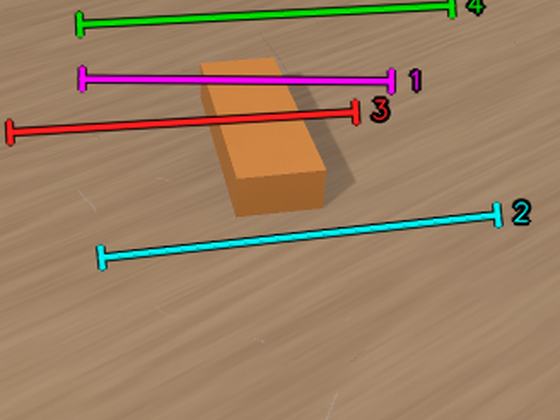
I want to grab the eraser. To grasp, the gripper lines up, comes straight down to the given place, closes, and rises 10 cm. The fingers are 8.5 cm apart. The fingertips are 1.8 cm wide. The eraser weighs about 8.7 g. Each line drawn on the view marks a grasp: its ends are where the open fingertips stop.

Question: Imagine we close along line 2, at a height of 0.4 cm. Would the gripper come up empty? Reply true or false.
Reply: true
